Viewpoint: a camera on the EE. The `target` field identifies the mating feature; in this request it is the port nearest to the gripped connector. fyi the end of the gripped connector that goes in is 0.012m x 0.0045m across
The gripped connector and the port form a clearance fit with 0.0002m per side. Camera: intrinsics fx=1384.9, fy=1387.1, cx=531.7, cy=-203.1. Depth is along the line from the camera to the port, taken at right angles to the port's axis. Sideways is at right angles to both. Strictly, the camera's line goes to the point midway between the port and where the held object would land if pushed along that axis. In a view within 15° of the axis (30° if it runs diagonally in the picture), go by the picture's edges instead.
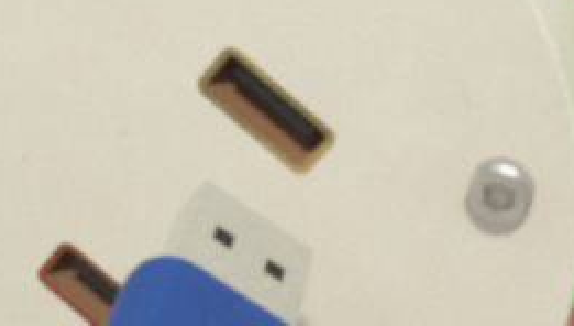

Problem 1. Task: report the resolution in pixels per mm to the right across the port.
10.4
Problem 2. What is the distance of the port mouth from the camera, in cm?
13.9 cm
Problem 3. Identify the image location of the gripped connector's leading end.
(247, 229)
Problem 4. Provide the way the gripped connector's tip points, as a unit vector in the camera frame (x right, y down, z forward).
[0.00, -0.32, 0.95]
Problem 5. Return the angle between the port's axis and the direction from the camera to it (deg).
35°
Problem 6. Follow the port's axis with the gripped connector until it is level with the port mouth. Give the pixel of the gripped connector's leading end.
(292, 165)
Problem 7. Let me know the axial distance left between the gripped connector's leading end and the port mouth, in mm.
11 mm
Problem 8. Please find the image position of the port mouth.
(266, 111)
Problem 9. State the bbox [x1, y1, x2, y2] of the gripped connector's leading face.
[177, 176, 316, 281]
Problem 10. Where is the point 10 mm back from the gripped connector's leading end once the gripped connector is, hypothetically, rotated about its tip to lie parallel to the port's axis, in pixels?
(199, 296)
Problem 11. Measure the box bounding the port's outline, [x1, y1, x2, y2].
[203, 52, 329, 169]
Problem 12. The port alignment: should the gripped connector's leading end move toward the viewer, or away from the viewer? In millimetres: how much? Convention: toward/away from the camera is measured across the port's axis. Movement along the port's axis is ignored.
Toward, 3 mm
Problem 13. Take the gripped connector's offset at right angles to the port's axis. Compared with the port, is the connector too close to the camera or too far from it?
Too far
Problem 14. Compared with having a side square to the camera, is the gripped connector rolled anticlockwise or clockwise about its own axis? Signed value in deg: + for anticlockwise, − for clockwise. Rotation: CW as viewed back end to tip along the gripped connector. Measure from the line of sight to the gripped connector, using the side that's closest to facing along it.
-21
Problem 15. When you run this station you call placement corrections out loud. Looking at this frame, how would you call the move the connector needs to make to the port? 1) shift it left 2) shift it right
1
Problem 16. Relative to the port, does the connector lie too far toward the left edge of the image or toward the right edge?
It lies too far toward the right edge.
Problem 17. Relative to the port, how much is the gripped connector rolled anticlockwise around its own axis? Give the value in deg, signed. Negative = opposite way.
0
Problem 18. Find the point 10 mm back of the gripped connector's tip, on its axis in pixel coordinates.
(223, 304)
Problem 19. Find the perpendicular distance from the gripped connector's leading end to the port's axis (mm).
6 mm
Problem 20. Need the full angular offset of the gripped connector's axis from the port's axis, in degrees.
12°
